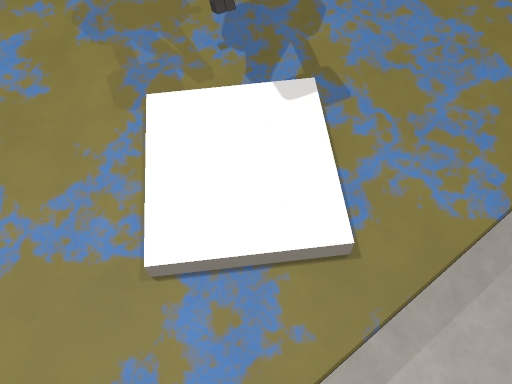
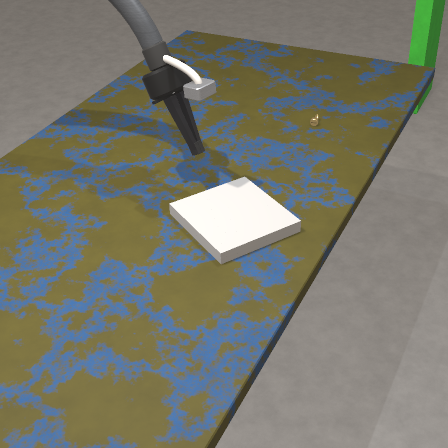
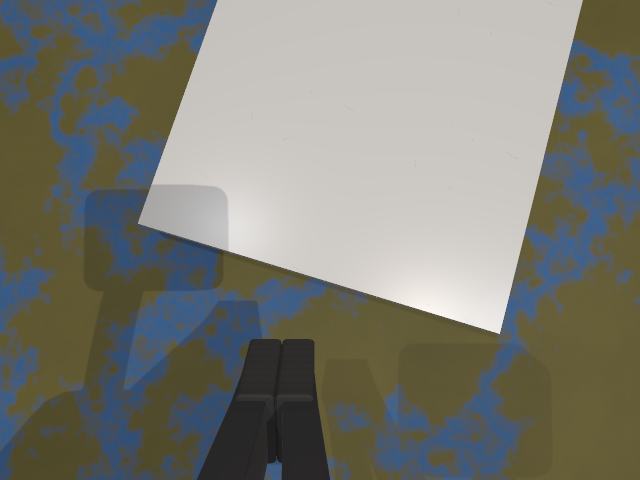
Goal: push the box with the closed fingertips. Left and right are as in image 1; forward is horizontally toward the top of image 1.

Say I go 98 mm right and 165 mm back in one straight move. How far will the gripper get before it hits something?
All the way
